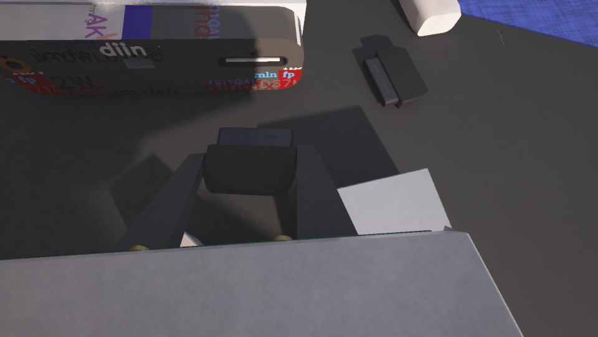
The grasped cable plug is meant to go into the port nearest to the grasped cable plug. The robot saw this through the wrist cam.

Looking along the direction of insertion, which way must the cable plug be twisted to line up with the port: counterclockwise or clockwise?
clockwise

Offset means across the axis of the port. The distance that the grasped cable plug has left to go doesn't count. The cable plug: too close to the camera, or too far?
Too close

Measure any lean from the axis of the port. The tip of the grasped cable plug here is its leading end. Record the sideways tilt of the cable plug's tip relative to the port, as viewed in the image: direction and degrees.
Right, 9.5°
